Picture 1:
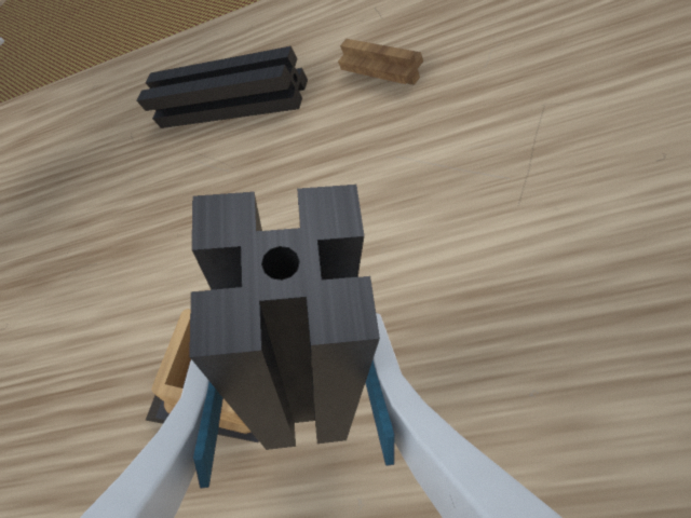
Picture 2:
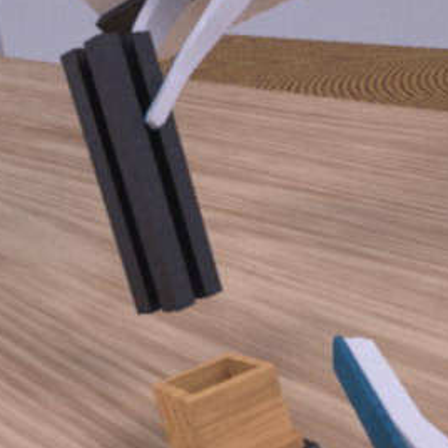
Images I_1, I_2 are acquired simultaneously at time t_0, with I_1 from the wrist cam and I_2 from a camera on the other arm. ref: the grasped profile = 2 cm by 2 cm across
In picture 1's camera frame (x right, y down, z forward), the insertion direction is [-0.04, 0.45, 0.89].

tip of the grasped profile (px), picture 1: (303, 404)
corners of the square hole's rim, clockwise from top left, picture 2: (164, 382), (226, 357), (260, 366), (194, 394)
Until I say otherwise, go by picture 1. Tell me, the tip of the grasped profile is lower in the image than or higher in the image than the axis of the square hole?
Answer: lower
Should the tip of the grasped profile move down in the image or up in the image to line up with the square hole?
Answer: up
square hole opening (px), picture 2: (211, 374)
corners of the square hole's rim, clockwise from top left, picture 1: (189, 319), (253, 334), (232, 400), (164, 384)
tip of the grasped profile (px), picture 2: (180, 302)
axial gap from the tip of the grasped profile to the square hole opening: 16.0 mm
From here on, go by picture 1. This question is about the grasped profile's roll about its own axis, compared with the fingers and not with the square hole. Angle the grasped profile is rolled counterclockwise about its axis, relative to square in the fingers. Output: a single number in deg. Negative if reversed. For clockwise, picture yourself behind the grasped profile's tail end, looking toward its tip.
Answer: 0
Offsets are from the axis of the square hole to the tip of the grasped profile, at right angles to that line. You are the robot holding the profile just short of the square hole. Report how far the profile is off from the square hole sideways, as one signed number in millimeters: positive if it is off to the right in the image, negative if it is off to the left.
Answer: +28.7 mm
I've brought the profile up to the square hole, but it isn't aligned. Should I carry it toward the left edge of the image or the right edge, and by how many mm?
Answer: The left edge, 28.7 mm
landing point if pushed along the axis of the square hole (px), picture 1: (305, 415)
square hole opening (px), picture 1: (210, 358)
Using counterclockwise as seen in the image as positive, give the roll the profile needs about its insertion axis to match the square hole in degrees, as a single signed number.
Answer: -19
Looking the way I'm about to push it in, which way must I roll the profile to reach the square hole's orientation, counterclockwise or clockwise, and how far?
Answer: Clockwise, 19°.
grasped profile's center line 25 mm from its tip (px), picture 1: (299, 381)
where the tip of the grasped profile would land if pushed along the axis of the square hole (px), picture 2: (194, 350)
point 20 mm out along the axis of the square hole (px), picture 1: (195, 337)
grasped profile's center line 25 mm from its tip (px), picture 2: (158, 227)
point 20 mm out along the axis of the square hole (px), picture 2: (191, 305)
